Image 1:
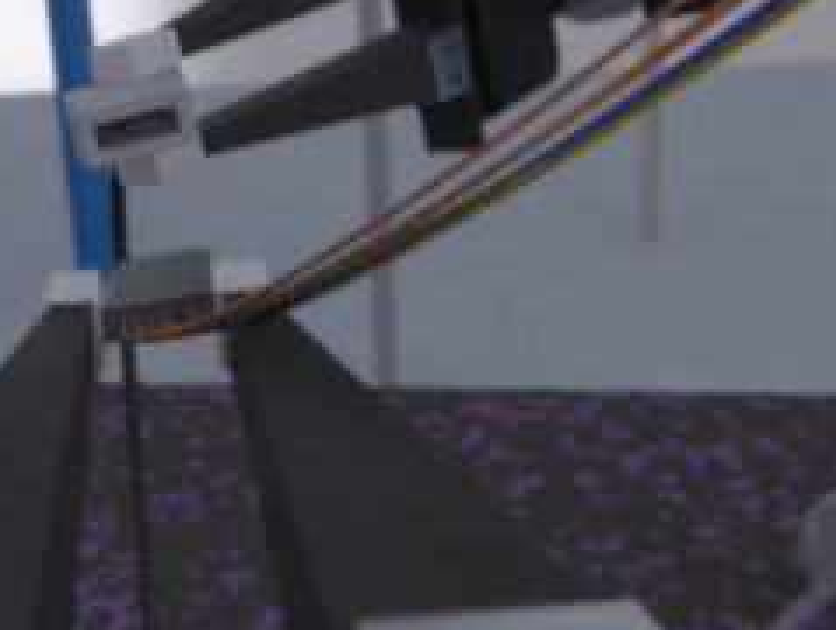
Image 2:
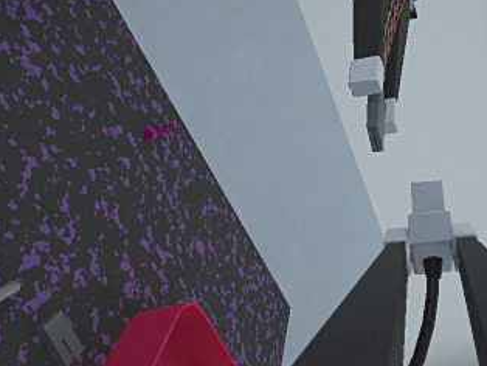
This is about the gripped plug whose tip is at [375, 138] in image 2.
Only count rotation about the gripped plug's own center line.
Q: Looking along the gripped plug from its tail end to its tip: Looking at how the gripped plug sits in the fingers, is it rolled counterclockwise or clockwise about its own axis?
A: counterclockwise
